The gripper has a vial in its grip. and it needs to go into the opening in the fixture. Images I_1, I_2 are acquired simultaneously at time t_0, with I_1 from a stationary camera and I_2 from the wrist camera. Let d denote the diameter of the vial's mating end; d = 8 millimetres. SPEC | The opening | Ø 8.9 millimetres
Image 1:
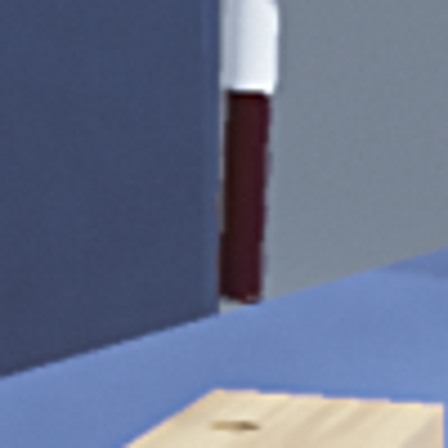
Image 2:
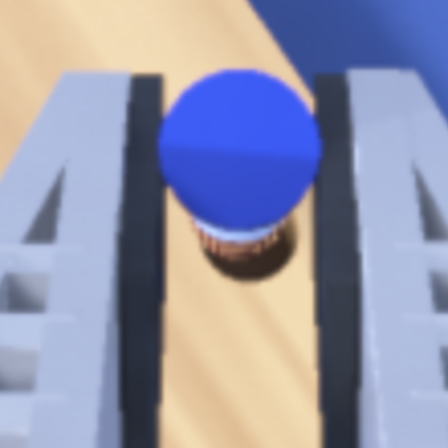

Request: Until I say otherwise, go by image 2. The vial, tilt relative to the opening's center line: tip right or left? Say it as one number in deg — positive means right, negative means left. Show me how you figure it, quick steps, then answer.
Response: Tip at (237, 210)
50 mm back along its center line: (238, 167)
If it were straight, that would be at (237, 125)
The difference has a component of 1.8 px right
At about 15.28 px/mm, that's 1.8 / 15.28 = 0.1 mm
Its top leans asin(0.1 / 50) = 0° that way
=> 0

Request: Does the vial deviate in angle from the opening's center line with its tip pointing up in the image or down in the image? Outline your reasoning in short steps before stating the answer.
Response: Tip at (237, 210)
50 mm back along its center line: (238, 167)
If it were straight, that would be at (237, 125)
The difference has a component of 41.9 px down in the image
At about 15.15 px/mm, that's 41.9 / 15.15 = 2.8 mm
Its top leans asin(2.8 / 50) = 3° that way, so its tip points up in the image
=> up

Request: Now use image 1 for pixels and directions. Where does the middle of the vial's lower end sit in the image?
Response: (239, 300)

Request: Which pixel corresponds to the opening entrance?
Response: (233, 426)

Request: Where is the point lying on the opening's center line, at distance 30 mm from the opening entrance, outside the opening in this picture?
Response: (234, 238)

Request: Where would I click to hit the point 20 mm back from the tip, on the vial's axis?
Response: (244, 172)

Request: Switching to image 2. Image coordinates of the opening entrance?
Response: (249, 233)

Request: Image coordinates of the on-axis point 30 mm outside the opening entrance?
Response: (250, 193)

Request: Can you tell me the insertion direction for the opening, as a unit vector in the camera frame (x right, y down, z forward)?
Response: [0.00, 0.16, 0.99]

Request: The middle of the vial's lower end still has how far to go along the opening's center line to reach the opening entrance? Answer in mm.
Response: 20.3 mm

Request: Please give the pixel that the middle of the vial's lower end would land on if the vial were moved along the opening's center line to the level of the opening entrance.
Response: (238, 235)

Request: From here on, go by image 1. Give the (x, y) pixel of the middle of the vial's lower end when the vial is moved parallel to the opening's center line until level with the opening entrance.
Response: (238, 426)

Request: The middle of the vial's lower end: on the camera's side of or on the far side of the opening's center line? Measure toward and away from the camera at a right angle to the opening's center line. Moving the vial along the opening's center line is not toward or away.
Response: camera's side

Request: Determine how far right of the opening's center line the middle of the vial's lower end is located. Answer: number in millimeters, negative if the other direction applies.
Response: 0.8

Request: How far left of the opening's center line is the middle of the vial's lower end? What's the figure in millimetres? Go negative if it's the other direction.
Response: -0.8
